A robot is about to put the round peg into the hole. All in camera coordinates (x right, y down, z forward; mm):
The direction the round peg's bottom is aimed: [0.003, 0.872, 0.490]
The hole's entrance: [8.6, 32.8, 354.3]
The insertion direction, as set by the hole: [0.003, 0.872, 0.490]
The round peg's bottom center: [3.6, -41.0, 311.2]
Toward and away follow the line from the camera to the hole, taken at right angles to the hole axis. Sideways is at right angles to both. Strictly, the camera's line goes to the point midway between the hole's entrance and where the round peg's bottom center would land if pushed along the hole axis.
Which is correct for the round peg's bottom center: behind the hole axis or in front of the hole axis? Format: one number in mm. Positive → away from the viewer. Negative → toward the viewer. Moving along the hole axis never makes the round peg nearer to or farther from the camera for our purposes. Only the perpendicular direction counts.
-2

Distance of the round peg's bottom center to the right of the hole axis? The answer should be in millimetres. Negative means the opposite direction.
-5

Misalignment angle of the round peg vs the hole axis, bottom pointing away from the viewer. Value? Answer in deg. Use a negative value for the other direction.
0
